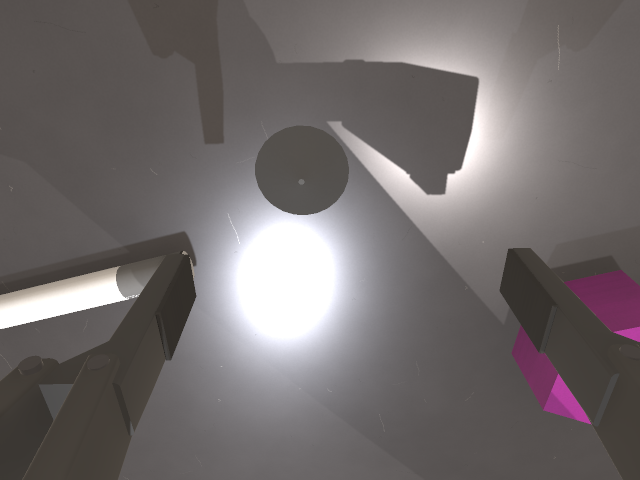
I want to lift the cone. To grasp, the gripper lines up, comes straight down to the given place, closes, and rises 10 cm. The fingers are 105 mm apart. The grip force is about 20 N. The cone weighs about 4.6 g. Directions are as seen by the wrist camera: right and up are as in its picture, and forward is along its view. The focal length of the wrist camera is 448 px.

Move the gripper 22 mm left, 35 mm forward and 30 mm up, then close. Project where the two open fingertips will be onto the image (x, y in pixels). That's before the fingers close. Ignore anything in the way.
(164, 195) and (416, 191)

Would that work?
No
